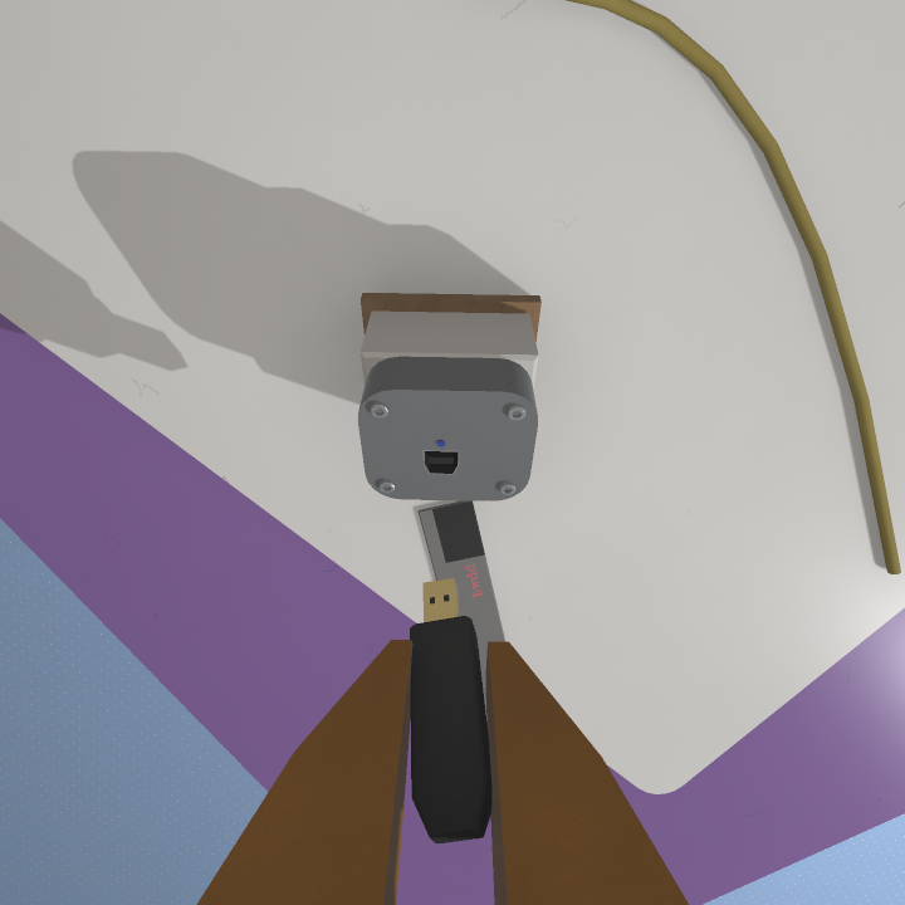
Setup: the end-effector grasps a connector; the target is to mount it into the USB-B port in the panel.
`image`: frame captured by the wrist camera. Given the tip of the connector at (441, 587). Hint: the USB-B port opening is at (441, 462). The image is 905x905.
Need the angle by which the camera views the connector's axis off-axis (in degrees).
56°

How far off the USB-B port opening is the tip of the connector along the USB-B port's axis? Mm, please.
21 mm

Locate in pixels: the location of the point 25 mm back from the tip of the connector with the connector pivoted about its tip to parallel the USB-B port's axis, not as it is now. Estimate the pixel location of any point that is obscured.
(437, 685)

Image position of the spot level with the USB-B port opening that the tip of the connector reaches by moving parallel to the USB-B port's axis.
(443, 525)

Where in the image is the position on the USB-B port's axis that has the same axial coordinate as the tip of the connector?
(438, 525)

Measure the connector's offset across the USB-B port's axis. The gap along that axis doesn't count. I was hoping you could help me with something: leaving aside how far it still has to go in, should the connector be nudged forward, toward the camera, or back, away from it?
forward

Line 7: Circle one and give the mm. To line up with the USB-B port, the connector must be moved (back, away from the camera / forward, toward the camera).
Forward, toward the camera, 24 mm

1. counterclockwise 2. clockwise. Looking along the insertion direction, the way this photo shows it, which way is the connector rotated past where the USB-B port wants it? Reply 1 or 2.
1

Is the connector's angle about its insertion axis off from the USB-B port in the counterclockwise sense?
Yes.

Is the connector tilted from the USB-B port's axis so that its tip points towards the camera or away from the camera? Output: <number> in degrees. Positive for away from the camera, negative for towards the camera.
0
